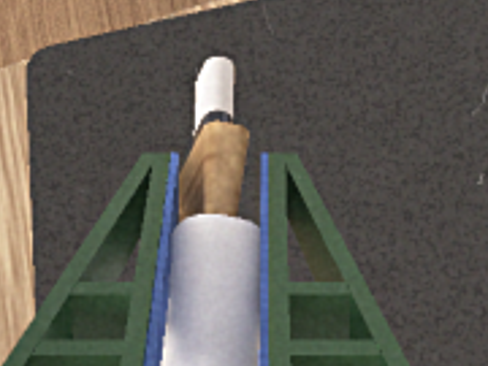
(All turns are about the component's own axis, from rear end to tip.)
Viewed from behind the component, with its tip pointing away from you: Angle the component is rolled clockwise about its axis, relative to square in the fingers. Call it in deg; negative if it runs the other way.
19

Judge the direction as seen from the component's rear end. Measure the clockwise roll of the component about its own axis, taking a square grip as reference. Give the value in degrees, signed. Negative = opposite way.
19
